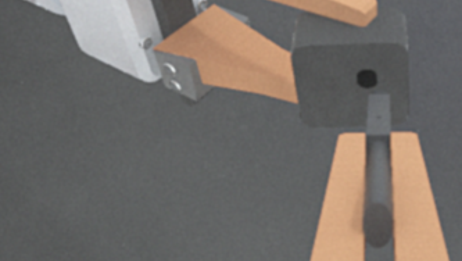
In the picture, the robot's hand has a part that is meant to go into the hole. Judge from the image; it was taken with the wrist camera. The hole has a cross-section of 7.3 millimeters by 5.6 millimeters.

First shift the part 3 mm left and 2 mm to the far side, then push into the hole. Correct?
Not yet. Tilt the part's rear end 21 degrees to the far side, pivoting on its leading end. Then make that move, and push it straight in.
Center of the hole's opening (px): (367, 79)
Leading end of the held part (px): (379, 100)
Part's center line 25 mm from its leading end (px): (379, 143)
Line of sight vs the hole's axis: 42 degrees
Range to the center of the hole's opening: 16.9 cm
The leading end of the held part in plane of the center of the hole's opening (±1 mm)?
No
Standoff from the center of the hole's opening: 11 mm
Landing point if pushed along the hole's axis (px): (379, 73)
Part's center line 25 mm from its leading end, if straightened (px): (381, 175)
